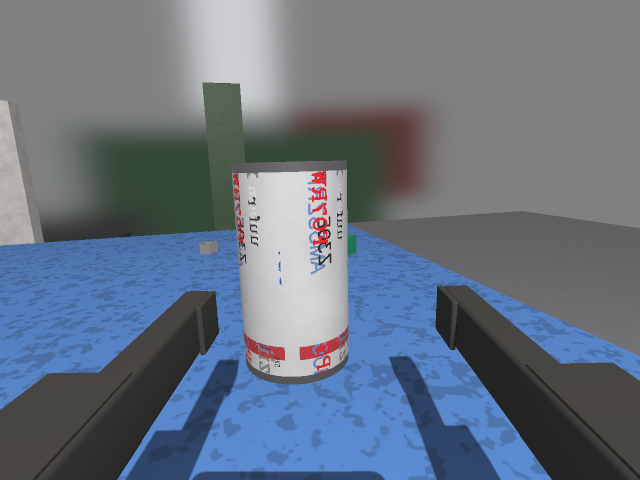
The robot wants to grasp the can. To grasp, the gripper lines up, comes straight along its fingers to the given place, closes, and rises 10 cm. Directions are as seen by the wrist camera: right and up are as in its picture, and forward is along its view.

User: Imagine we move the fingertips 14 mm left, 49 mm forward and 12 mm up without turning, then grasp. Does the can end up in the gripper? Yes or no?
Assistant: No

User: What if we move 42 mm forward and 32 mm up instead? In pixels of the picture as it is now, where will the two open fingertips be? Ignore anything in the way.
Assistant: [240, 236] and [410, 232]

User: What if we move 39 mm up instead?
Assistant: [217, 219] and [435, 214]

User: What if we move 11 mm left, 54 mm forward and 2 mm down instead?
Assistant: [224, 295] and [385, 292]

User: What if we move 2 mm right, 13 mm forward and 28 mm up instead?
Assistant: [229, 244] and [430, 240]

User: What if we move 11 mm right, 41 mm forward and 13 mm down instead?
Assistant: [260, 321] and [431, 318]

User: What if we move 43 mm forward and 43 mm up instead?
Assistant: [240, 216] and [409, 212]

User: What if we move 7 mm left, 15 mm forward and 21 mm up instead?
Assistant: [212, 258] and [410, 253]

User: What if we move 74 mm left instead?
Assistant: [40, 311] and [257, 307]
